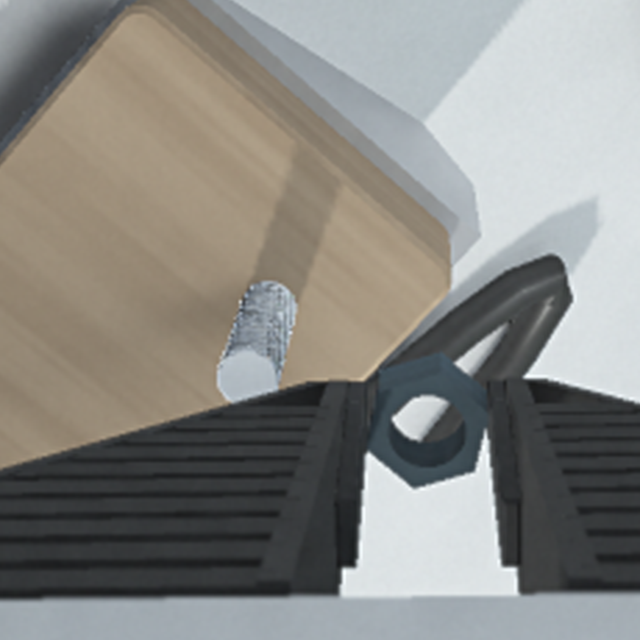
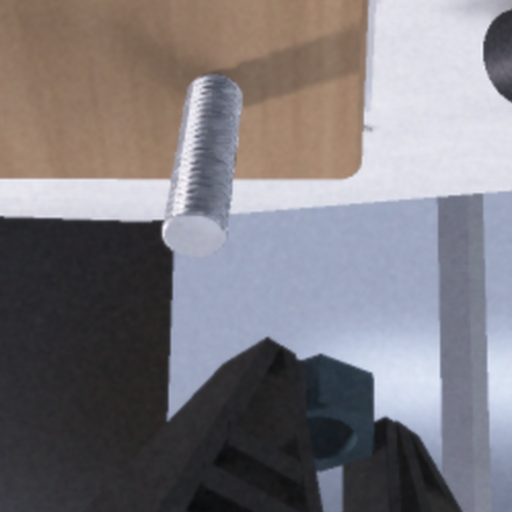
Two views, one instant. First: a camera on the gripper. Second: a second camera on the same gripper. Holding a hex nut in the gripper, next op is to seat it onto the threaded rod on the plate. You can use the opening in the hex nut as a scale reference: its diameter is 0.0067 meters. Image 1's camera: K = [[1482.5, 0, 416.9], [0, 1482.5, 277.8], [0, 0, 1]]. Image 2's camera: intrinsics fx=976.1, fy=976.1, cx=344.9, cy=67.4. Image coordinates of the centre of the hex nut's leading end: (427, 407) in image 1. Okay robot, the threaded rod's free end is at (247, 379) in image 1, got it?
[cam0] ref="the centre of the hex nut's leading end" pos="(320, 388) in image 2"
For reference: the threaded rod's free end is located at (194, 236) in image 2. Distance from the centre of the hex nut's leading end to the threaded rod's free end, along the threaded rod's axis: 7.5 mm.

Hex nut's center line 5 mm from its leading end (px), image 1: (427, 431)
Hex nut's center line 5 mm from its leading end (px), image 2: (318, 437)
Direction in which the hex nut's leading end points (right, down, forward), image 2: [0.01, -0.61, 0.79]
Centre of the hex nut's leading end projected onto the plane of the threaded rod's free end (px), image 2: (320, 322)
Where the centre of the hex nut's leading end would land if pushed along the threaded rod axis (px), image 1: (427, 375)

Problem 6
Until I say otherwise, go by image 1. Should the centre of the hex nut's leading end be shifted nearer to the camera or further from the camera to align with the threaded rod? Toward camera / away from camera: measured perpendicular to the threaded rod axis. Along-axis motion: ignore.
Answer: Further

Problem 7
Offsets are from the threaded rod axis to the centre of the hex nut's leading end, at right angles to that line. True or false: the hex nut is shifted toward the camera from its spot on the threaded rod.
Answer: True
